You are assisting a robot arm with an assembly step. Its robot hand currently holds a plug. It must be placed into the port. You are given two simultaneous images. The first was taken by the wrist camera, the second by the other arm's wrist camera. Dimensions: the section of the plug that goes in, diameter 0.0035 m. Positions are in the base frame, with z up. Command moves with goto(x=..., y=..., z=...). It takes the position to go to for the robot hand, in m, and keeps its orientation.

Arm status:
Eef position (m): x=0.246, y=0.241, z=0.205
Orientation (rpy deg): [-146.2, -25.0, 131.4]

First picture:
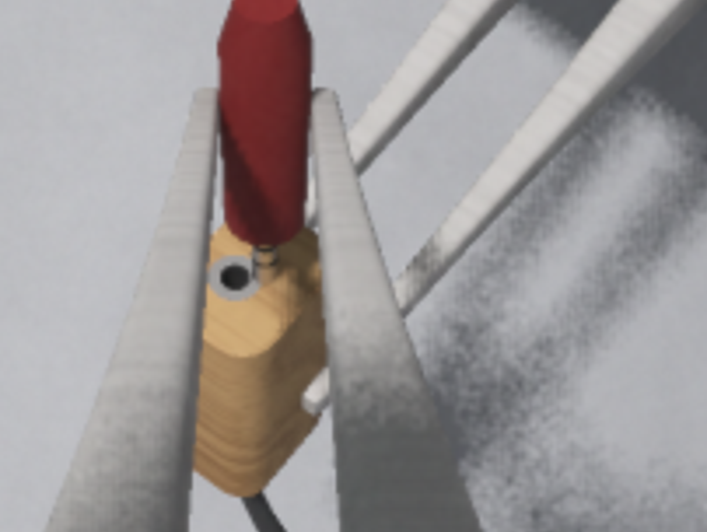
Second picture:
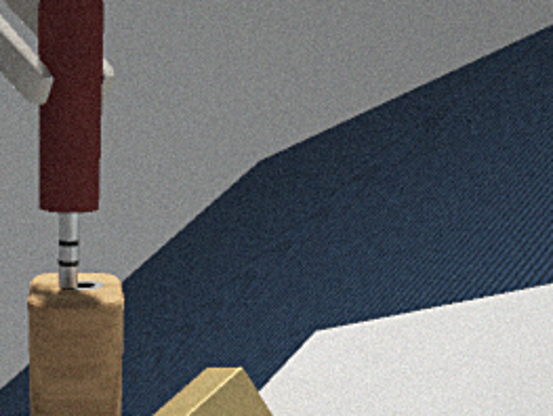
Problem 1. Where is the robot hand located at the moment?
x=0.246, y=0.241, z=0.205
